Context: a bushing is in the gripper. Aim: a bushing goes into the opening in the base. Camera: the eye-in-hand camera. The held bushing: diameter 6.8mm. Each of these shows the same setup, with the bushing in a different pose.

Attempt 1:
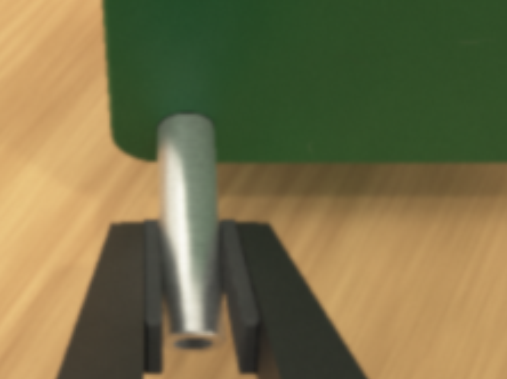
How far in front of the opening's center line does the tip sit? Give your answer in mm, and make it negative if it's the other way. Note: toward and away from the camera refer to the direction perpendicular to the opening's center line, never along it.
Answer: 0

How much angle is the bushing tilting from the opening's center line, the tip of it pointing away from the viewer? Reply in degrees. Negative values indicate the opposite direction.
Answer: 0
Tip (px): (185, 129)
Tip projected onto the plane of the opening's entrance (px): (185, 128)
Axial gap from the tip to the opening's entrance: 0 mm

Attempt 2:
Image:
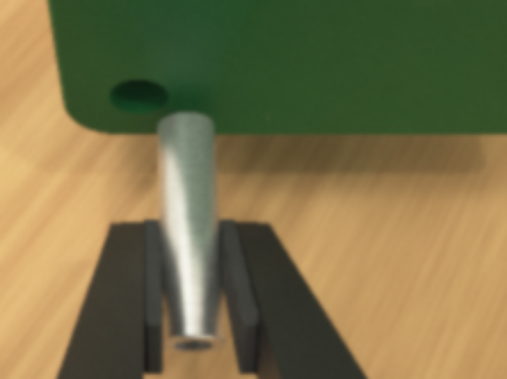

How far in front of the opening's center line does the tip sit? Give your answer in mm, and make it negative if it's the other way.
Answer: -4

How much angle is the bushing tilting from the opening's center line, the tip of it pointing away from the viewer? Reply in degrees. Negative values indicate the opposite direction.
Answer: -2
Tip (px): (185, 127)
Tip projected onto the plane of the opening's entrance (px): (185, 113)
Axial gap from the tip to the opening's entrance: 2 mm
